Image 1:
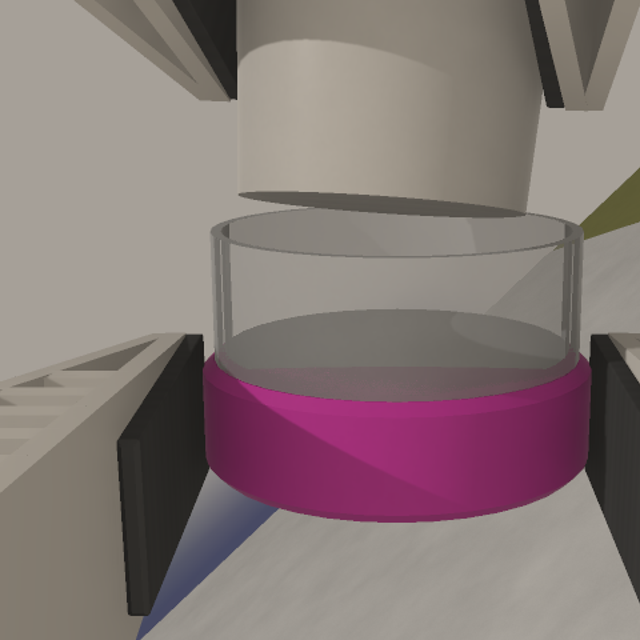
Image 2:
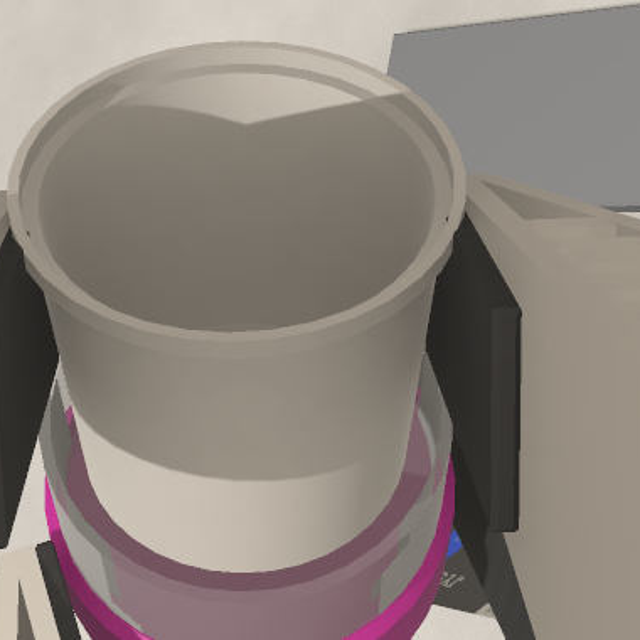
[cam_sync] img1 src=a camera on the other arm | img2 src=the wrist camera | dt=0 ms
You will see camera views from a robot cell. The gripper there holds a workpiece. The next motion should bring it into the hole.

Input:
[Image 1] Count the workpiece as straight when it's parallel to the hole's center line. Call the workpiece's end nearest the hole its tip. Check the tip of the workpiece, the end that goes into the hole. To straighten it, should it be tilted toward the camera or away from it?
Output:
Away from it

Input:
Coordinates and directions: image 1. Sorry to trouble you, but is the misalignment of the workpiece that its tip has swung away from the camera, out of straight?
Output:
No

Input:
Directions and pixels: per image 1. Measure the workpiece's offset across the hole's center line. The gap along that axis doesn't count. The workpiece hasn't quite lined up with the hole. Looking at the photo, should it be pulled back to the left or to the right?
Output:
It should be pulled back to the right.

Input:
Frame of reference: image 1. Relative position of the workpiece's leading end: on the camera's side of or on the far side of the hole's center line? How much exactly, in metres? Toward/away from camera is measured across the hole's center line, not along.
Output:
Camera's side, 0.005 m

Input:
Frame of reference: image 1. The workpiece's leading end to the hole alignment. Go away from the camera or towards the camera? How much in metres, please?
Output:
Away, 0.005 m

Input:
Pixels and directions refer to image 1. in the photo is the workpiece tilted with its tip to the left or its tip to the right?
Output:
left

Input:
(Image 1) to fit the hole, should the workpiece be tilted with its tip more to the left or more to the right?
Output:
right

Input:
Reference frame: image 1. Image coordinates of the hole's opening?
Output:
x=397, y=227

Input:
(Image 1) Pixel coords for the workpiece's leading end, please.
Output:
x=382, y=205

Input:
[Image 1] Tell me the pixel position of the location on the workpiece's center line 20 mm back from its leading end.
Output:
x=393, y=28

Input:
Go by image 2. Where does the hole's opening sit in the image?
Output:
x=244, y=406

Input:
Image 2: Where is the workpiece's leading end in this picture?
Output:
x=244, y=438

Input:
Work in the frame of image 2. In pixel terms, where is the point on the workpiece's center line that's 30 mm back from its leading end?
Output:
x=237, y=221

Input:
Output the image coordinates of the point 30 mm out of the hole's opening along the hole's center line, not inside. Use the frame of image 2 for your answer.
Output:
x=234, y=241

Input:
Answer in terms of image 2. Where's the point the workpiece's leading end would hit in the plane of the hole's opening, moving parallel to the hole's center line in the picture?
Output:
x=245, y=453

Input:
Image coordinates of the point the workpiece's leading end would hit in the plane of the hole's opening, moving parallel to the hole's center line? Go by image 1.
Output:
x=382, y=234

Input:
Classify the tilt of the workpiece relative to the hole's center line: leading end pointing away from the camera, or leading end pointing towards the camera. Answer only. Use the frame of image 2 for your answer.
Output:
Towards

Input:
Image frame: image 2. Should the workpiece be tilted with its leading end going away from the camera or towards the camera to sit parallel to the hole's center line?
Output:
Away
